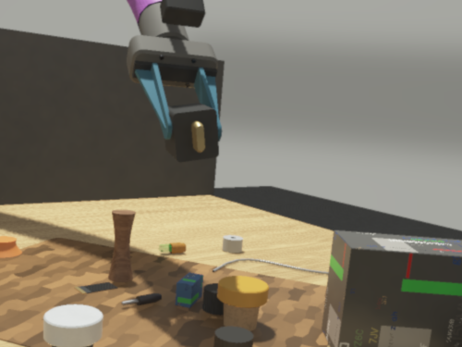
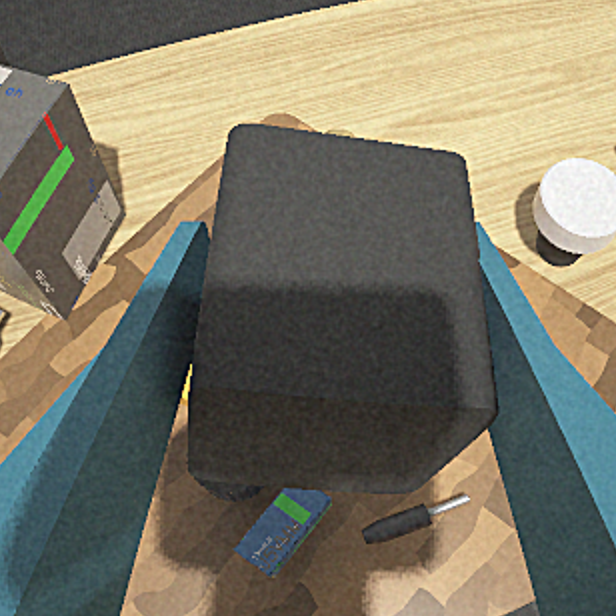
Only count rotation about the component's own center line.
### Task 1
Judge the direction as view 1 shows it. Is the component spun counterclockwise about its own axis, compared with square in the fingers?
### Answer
yes

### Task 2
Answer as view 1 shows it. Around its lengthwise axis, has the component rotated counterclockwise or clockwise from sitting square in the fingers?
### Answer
counterclockwise
